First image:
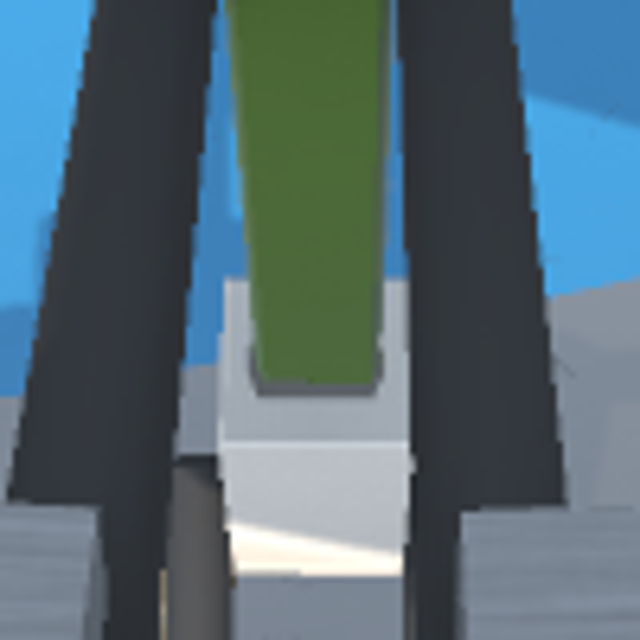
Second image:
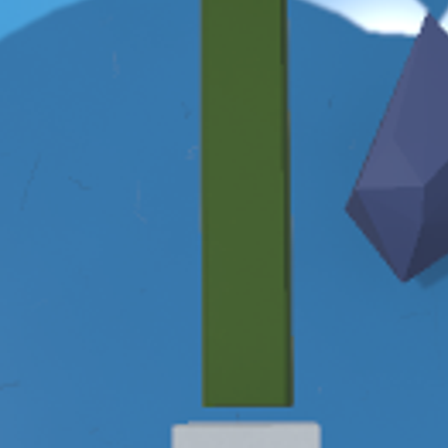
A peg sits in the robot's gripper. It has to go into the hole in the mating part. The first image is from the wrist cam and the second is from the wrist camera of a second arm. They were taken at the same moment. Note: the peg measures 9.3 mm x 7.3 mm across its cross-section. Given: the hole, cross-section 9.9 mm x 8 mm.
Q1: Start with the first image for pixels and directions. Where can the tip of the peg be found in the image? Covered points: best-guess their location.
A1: (317, 349)
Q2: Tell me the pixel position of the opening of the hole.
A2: (316, 360)
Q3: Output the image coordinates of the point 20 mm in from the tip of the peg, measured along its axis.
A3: (314, 227)
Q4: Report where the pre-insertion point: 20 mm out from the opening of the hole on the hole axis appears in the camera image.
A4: (314, 239)
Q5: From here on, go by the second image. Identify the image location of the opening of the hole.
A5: (247, 423)
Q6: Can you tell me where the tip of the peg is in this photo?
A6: (248, 406)
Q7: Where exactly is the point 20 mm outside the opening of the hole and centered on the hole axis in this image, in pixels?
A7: (245, 229)
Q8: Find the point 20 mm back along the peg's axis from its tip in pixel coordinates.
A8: (246, 212)
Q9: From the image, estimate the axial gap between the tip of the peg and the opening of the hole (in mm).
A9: 1.7
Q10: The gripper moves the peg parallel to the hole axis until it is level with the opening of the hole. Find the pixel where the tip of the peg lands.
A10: (248, 423)
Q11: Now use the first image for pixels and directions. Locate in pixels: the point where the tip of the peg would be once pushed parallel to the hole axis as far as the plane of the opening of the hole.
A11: (318, 359)
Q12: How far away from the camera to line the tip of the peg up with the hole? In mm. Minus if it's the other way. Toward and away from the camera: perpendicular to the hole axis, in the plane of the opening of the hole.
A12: -0.1
